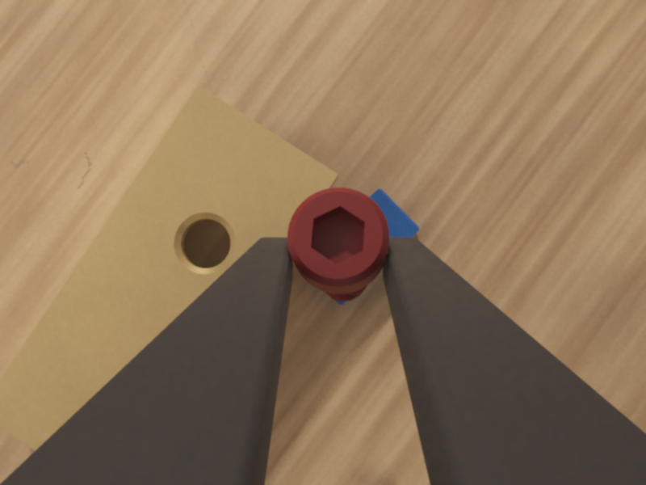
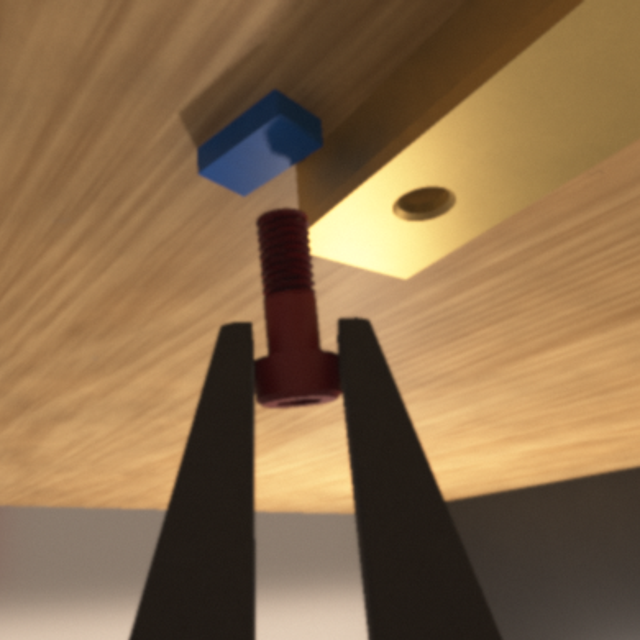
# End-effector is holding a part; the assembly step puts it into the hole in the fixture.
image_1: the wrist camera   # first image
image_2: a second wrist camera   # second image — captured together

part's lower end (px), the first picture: [343, 276]
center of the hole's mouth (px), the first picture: [204, 243]
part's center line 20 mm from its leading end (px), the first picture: [341, 259]
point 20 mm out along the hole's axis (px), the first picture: [188, 234]
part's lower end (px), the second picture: [282, 218]
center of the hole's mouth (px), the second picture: [423, 204]
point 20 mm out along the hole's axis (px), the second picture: [434, 281]
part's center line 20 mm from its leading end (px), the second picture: [290, 305]
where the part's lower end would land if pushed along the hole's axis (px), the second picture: [280, 191]
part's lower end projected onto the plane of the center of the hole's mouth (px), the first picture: [343, 277]
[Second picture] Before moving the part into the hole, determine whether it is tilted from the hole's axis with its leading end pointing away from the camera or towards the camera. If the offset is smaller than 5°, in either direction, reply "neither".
towards
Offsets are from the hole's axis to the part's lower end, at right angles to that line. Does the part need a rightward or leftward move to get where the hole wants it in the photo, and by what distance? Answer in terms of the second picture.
Rightward, 33 mm
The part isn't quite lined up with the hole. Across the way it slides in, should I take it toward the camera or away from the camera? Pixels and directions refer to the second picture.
away
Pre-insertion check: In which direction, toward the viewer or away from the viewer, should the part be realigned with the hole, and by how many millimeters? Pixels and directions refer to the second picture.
Away from the viewer, 13 mm
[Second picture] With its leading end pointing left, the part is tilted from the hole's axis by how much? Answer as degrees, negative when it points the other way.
1
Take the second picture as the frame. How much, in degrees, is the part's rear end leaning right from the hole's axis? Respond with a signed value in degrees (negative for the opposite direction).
1
